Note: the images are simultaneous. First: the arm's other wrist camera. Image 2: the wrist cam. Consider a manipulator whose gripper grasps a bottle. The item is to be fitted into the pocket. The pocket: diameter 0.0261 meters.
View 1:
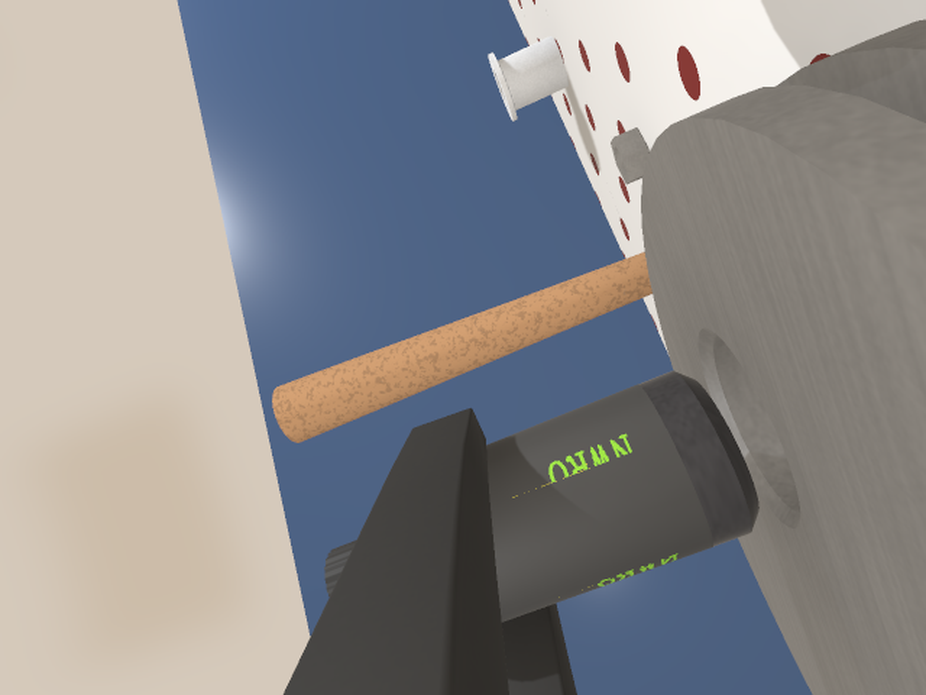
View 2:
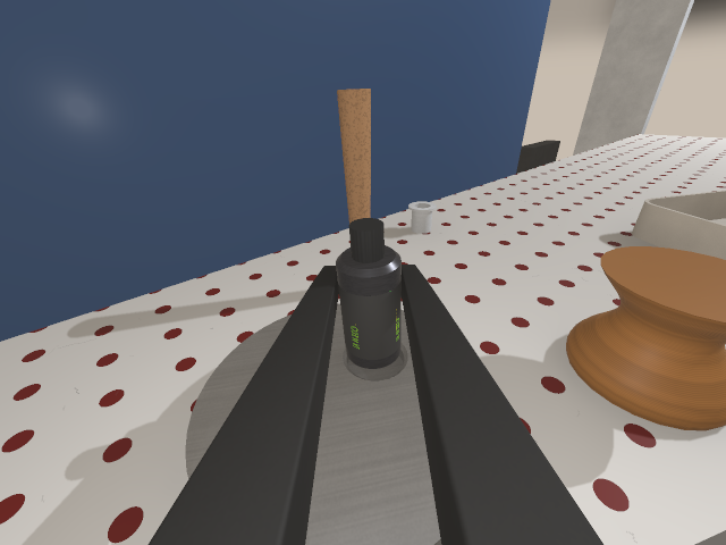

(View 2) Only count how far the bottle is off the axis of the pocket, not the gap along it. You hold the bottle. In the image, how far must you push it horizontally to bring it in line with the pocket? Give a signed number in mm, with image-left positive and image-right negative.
-0.7 mm
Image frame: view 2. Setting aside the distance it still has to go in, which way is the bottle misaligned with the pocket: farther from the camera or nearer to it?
Nearer
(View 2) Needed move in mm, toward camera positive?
-1.6 mm
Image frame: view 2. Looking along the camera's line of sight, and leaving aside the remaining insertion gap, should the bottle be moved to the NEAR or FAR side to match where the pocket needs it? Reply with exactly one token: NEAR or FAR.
FAR
